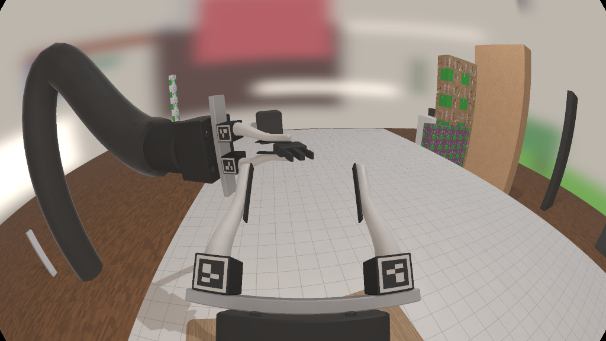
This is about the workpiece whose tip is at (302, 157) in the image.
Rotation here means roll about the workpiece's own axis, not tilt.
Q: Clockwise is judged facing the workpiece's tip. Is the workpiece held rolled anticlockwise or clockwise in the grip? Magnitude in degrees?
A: clockwise, 4°
